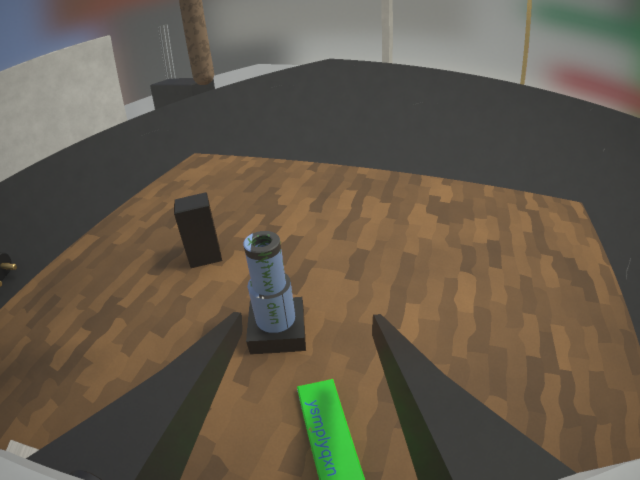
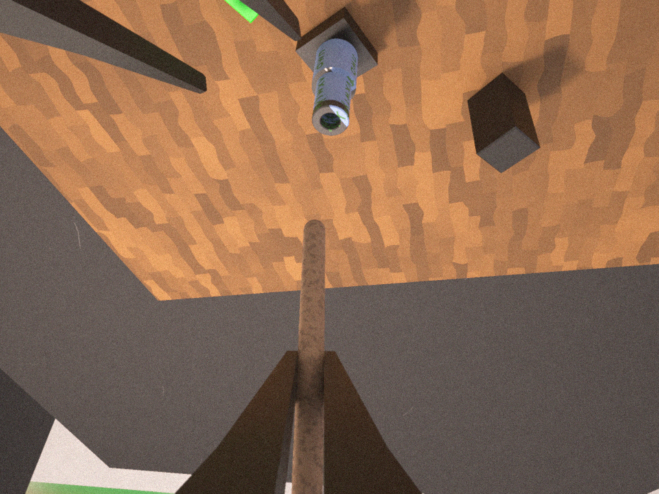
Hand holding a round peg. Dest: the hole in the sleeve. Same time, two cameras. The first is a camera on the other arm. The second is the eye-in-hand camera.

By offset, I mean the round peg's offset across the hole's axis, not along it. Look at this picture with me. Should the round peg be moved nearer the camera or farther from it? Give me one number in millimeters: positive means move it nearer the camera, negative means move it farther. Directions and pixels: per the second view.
-13 mm
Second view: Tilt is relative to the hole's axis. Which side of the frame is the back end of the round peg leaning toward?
Right
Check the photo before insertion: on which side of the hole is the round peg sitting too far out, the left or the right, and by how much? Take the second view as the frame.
The left, 2 mm
